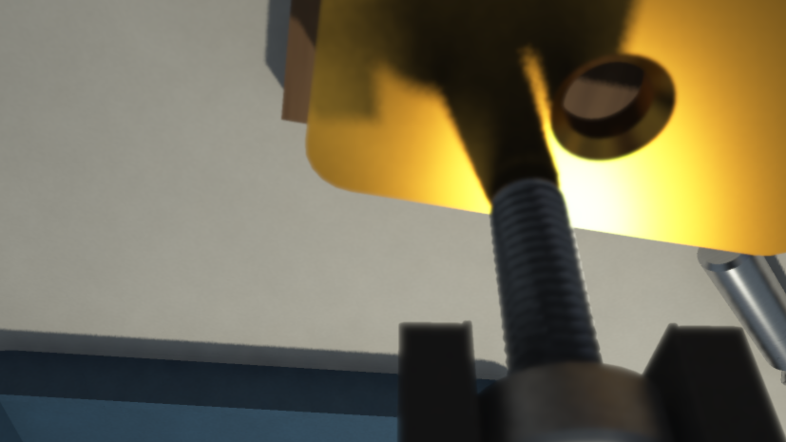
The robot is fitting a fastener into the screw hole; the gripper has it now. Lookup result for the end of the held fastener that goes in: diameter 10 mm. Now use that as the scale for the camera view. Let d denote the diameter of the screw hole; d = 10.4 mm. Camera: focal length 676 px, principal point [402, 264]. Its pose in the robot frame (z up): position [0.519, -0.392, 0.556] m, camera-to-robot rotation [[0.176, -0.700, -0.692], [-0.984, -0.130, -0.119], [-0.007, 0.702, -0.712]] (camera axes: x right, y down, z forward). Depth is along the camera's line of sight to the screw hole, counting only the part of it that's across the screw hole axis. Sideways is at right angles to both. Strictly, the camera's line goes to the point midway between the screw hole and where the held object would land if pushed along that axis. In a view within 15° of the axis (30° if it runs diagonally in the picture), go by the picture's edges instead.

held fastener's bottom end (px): [527, 205]
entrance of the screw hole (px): [611, 111]
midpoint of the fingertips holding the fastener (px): [553, 369]
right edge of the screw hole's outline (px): [657, 96]
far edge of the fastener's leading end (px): [536, 229]
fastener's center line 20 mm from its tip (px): [548, 333]
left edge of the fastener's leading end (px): [491, 214]
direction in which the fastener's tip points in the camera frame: [0.01, -0.76, 0.65]
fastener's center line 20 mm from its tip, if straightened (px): [550, 324]
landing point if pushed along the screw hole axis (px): [526, 197]
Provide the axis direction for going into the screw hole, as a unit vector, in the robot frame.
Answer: [0.00, 0.00, -1.00]
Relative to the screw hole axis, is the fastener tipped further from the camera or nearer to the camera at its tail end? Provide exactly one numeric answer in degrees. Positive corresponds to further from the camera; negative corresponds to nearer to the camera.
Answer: 4.3
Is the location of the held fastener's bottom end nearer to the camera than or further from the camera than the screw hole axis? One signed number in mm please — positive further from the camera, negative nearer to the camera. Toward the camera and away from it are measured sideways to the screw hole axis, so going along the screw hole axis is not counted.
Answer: 9
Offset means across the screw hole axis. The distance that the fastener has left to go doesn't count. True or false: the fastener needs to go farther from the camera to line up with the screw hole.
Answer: False
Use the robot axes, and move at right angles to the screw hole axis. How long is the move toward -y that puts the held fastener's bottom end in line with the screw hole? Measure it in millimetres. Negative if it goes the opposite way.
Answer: 6
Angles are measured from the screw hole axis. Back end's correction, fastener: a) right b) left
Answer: a
